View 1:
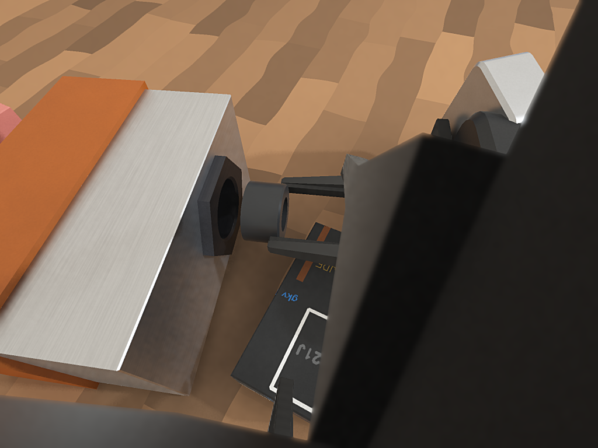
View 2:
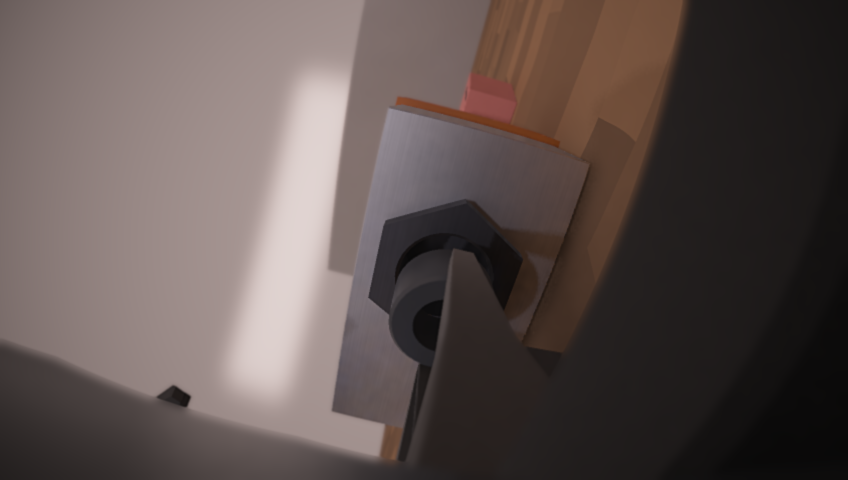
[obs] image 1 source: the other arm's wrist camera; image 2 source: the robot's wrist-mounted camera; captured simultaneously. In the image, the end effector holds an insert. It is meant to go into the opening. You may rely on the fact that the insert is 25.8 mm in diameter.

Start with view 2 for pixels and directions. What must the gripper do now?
It's lined up and straight, so guide it straight in.
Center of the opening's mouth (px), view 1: (229, 209)
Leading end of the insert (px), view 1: (249, 210)
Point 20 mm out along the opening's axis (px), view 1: (274, 213)
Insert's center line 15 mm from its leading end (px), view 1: (283, 214)
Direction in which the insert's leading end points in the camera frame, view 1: [-0.99, -0.10, 0.09]
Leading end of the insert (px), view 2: (443, 294)
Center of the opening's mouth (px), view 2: (444, 279)
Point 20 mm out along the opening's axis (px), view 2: (444, 317)
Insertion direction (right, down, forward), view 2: [0.04, -0.35, 0.93]
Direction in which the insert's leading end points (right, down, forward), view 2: [0.04, -0.36, 0.93]
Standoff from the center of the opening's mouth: 9 mm
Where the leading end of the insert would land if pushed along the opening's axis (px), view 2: (443, 279)
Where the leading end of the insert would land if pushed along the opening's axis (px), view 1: (229, 208)
